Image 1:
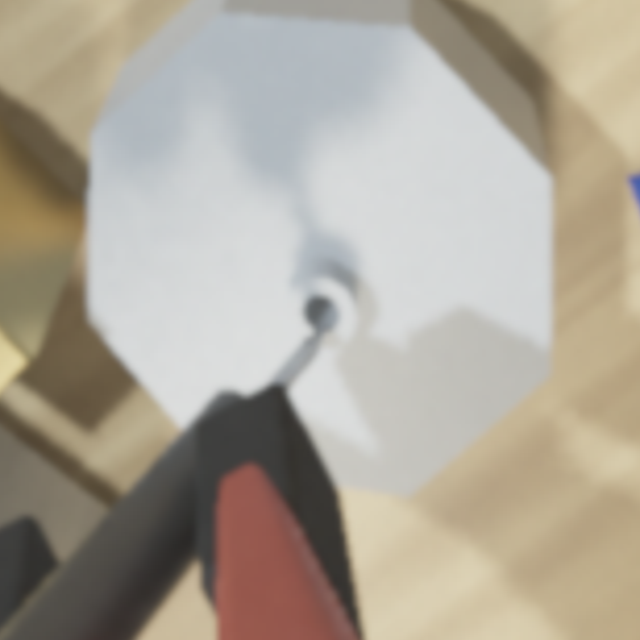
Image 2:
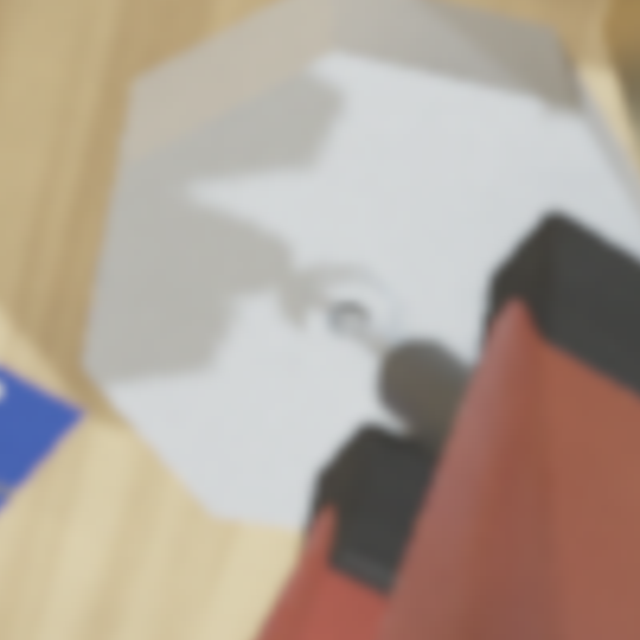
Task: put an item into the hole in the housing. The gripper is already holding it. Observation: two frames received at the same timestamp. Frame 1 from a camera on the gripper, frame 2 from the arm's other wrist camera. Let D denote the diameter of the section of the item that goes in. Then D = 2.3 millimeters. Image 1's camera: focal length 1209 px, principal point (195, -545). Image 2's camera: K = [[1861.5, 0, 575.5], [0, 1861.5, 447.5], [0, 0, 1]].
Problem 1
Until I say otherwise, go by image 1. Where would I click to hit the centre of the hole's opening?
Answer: (321, 313)
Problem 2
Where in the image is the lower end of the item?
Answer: (324, 330)
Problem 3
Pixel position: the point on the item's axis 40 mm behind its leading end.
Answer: (116, 582)
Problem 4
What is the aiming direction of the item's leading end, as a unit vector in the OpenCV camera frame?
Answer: [0.56, 0.03, 0.83]
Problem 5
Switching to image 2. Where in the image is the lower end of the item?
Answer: (335, 310)
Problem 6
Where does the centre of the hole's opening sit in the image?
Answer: (348, 320)
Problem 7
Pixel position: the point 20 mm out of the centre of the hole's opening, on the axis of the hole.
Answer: (354, 445)
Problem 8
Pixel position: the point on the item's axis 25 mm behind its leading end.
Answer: (446, 404)
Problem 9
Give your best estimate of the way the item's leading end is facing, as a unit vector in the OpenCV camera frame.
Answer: [-0.49, -0.39, 0.78]
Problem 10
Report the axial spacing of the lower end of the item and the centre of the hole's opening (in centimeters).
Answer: 0.02 cm
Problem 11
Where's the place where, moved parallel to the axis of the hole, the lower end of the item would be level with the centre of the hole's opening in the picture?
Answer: (335, 309)
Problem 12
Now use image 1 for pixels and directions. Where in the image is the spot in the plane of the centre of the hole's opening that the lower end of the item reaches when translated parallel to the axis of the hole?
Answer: (324, 329)
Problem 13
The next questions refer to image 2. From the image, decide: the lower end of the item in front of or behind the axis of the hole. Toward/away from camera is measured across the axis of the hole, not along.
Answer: In front
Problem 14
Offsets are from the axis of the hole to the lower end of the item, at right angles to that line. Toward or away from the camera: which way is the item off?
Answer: Toward the camera
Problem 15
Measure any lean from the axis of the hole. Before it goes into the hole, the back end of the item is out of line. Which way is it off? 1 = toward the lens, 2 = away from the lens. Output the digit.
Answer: 1
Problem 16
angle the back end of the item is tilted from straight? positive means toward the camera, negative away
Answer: +12°
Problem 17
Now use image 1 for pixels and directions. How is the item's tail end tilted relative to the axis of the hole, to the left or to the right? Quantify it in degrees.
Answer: Left, 25 deg
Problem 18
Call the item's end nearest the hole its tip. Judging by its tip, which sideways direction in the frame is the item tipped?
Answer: Right
